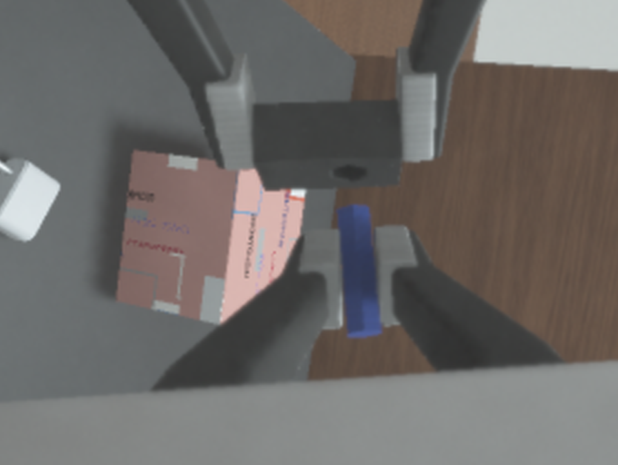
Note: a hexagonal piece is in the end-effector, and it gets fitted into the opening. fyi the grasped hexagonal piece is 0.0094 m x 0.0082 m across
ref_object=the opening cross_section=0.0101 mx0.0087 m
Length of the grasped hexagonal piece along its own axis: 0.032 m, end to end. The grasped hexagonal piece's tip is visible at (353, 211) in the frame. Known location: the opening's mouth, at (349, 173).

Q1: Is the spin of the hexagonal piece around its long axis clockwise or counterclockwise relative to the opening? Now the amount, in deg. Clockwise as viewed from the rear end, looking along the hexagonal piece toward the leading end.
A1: Can't tell exactly from this view: somewhere between 19 degrees clockwise and 10 degrees counterclockwise. I'd look again from closer, or from another side.

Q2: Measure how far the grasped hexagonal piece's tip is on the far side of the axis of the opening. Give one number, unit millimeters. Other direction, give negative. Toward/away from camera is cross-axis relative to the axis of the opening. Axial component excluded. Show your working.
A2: Leading end at (353, 211), opening at (349, 173)
Gap along the axis ≈ 9.6 mm
Pushed straight in, it lands at (351, 177)
Its miss has a component of 3.2 px to the far side
Scale that way ≈ 1.56 px/mm
Offset = 3.2 / 1.56 = 2.1 mm
Answer: +2.1

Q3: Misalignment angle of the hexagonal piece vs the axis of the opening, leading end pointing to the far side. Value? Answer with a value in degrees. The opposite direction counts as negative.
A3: 0

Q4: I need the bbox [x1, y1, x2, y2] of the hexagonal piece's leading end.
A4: [337, 204, 368, 217]

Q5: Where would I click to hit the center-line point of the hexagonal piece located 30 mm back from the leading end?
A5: (363, 325)

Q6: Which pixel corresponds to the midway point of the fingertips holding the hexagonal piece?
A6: (357, 256)

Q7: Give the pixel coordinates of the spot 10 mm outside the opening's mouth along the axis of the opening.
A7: (351, 210)

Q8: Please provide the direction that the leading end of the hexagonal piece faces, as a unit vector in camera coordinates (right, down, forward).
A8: [-0.11, -0.95, 0.28]

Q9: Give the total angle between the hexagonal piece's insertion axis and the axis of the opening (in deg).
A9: 2 degrees
